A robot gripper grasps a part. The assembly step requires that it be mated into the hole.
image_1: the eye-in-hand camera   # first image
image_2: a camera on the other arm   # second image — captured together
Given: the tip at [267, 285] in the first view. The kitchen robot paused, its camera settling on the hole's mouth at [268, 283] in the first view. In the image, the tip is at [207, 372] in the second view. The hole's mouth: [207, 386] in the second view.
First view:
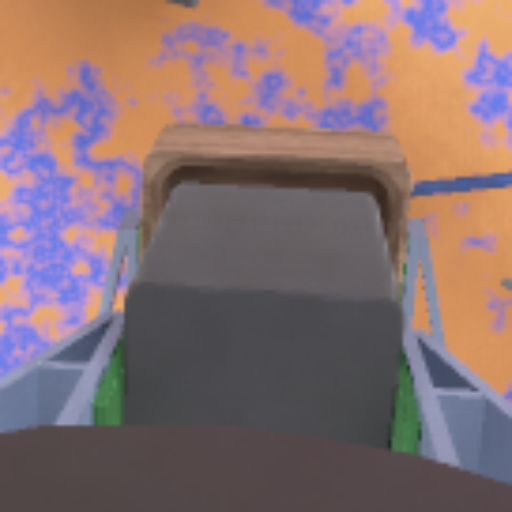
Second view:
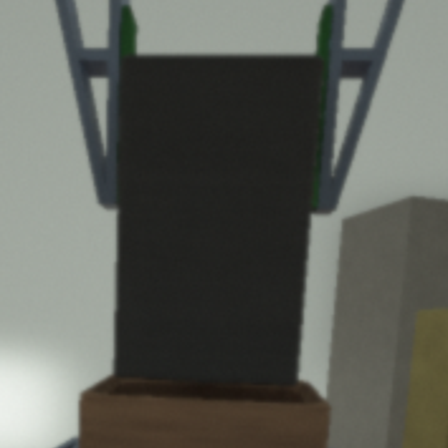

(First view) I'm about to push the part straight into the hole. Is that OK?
Yes. It's lined up and straight, so slide it straight in.
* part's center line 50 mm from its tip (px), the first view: [257, 396]
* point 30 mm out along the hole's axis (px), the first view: [263, 339]
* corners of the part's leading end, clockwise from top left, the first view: [173, 184], [375, 194], [357, 382], [167, 369]
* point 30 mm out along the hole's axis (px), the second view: [214, 241]
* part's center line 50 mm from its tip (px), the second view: [220, 123]
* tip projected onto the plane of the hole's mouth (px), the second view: [206, 386]
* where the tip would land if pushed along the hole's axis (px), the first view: [268, 280]
